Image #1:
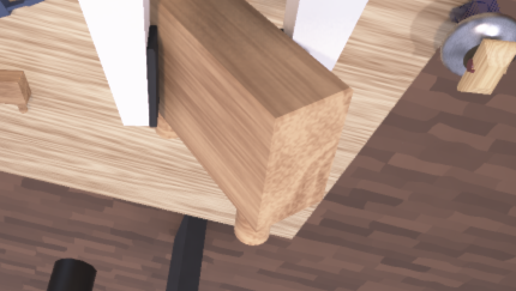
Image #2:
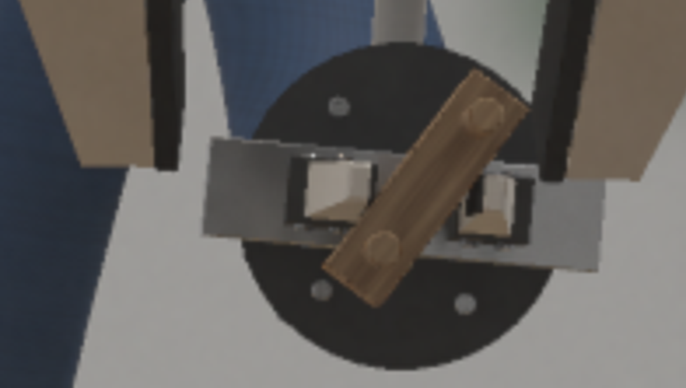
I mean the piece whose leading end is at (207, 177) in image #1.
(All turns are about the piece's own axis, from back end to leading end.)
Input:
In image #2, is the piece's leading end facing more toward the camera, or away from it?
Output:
toward

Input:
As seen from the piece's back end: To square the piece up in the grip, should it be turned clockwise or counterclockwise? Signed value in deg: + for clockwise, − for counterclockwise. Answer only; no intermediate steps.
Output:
32

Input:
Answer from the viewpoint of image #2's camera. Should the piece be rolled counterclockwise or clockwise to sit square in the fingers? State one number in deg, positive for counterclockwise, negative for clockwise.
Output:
32

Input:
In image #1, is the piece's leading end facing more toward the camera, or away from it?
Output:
away
